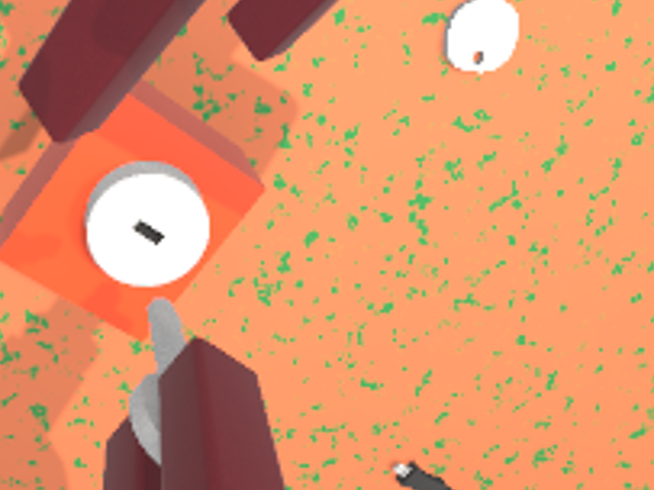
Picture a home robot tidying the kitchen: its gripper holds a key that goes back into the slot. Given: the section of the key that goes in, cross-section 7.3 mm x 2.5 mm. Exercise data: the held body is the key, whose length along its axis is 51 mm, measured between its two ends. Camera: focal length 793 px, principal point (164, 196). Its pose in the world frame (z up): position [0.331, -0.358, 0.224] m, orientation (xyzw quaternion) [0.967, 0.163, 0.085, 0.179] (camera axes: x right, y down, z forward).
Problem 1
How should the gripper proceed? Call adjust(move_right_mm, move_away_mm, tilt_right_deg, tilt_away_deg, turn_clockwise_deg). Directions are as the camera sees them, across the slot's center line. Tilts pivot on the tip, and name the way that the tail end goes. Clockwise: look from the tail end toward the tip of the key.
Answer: adjust(0.1, 0.4, 0, 0, 0)
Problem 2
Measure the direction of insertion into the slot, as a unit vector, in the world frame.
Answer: [0.00, 0.00, -1.00]
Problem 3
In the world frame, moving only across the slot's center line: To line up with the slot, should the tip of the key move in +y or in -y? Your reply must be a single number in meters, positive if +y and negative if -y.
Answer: -0.0003
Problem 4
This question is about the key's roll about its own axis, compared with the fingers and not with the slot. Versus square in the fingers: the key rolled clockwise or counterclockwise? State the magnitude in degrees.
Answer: Hard to tell from this view: probably between 8.0 degrees clockwise and 21.0 degrees counterclockwise. I'd look again from closer, or from another side.
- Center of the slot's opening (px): (148, 232)
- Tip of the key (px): (163, 304)
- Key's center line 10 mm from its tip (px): (168, 329)
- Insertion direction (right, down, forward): [-0.11, -0.37, 0.92]
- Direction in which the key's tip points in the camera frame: [-0.10, -0.37, 0.92]
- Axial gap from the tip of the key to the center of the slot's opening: 0.0365 m
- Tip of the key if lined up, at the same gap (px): (164, 305)
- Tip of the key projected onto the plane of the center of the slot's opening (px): (147, 231)
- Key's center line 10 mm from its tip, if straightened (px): (168, 329)
